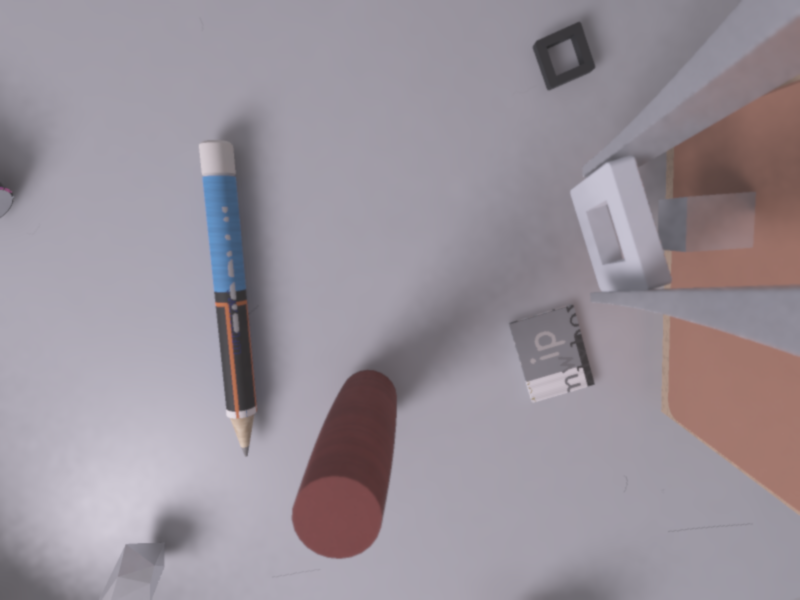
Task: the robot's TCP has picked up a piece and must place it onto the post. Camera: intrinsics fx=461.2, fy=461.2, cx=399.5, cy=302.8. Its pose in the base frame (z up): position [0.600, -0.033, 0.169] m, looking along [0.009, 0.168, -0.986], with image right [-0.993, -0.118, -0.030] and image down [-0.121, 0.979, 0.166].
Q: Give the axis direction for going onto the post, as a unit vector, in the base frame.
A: [-0.98, -0.19, 0.00]
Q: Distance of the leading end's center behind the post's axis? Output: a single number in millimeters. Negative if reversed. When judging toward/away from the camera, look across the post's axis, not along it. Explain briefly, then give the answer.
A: Leading end at (626, 228), post at (671, 224)
Gap along the axis ≈ 11.9 mm
Pushed straight on, it lands at (670, 224)
Its miss has a component of 0.9 px away from the viewer
Scale that way ≈ 2.03 px/mm
Offset = 0.9 / 2.03 = 0.4 mm
=> 0.4
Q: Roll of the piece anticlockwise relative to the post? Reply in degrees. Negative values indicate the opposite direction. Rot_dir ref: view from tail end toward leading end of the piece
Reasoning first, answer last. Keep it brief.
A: Across its leading end, its midline runs from (608, 171) to (643, 284)
Matched to the post, that would run from (612, 169) to (639, 284)
So it's rolled about 9° anticlockwise
=> 9
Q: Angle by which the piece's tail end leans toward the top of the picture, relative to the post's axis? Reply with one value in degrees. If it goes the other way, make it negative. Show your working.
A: Leading end at (626, 228)
10 mm back along its center line: (589, 239)
If it were straight, that would be at (588, 230)
The difference has a component of 8.5 px toward the bottom of the picture
At about 3.67 px/mm, that's 8.5 / 3.67 = 2.3 mm
Its tail end leans asin(2.3 / 10) = 13° that way, so its leading end points toward the top of the picture
=> -13
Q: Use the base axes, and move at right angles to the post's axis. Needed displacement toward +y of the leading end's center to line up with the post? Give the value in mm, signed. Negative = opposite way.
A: 0.0
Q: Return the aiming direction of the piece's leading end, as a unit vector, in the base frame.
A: [-0.91, -0.41, 0.00]
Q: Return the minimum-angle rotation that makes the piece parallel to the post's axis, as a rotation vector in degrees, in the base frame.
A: [0, 0, -13]
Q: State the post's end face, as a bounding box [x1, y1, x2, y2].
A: [657, 196, 687, 252]
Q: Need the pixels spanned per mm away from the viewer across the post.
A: 2.0
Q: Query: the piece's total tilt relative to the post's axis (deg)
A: 13°
